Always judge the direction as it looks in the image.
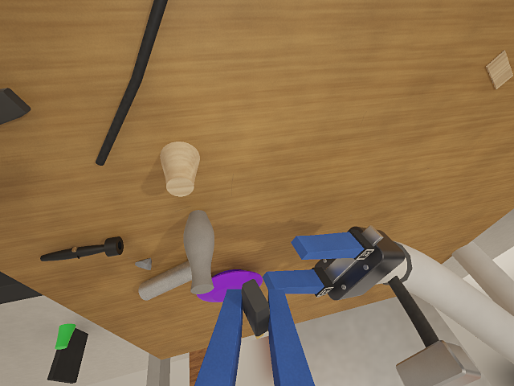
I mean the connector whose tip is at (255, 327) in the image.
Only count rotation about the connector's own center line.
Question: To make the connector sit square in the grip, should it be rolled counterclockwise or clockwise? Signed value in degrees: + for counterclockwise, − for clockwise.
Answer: -28
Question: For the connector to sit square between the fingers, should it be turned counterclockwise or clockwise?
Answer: Clockwise
